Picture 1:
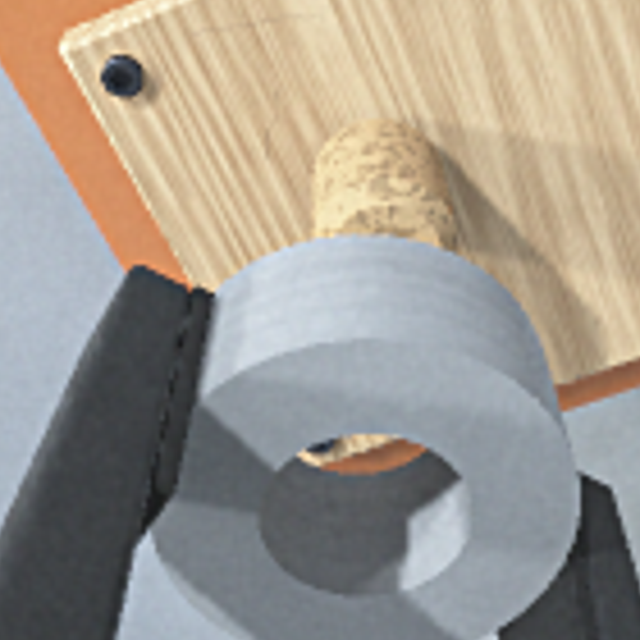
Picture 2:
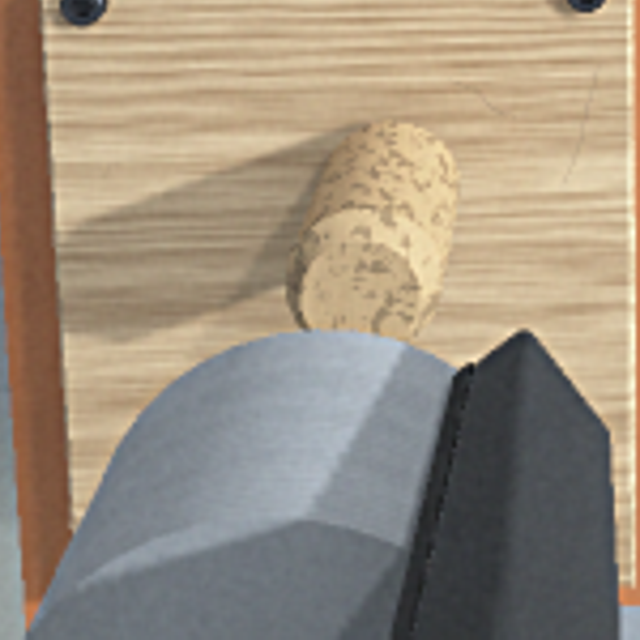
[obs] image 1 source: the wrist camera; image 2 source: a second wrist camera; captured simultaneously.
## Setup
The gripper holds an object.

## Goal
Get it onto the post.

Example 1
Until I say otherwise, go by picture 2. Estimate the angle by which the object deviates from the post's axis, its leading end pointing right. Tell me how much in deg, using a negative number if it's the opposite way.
0

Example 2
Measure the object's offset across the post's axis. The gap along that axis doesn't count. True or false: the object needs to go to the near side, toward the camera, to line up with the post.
False

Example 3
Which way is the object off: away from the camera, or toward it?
toward
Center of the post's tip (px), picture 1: [385, 254]
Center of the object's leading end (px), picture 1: [359, 400]
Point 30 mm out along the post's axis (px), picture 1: [402, 422]
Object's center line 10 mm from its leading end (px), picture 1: [363, 474]
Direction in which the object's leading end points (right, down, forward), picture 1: [-0.03, -0.56, 0.83]
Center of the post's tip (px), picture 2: [360, 296]
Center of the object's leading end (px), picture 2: [322, 533]
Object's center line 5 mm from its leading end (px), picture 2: [306, 599]
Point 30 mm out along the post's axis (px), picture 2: [280, 585]
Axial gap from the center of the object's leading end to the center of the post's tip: 28.8 mm
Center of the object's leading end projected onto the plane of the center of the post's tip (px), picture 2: [388, 268]
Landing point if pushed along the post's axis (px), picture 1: [351, 241]
